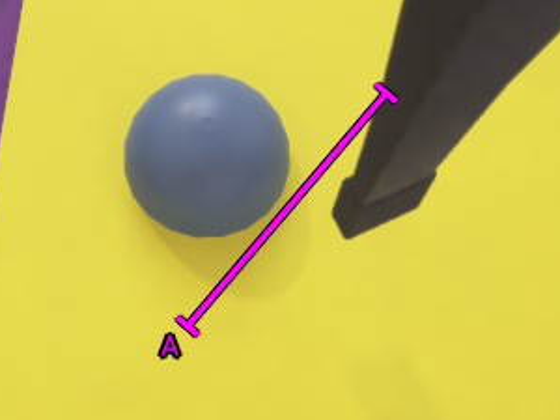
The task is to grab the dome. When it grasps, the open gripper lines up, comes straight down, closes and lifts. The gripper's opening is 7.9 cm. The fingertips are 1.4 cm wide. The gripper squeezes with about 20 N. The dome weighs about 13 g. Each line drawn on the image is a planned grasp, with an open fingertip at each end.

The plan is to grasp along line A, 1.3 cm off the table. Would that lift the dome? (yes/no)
no
